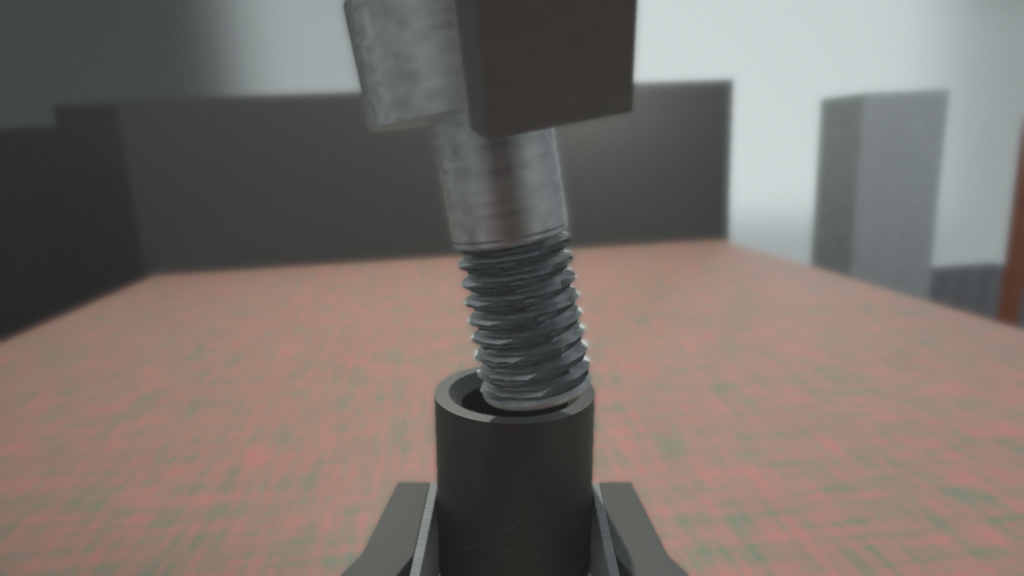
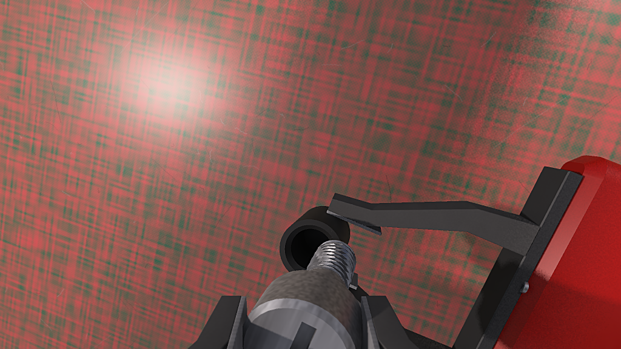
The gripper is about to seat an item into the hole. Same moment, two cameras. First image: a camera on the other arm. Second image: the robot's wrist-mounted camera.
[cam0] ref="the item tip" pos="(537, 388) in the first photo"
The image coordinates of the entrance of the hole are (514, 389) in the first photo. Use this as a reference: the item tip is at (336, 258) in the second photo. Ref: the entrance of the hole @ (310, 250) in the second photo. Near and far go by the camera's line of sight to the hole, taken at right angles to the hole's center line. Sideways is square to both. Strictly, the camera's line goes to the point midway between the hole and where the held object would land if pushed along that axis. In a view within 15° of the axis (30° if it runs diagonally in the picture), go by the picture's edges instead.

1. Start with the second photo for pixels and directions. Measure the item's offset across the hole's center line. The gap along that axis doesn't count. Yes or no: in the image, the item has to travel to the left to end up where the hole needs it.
Yes

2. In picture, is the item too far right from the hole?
Yes

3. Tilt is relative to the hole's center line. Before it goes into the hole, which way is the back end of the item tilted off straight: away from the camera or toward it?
The back end is tilted 9.6° away from the camera.
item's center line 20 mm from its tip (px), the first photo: (513, 249)
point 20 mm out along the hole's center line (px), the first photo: (514, 265)
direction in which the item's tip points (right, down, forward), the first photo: [0.17, 0.96, 0.23]
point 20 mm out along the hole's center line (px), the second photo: (298, 267)
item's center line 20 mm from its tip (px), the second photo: (324, 285)
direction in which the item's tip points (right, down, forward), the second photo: [0.25, -0.25, 0.94]
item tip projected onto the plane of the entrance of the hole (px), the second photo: (337, 254)
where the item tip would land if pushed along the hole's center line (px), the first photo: (537, 416)
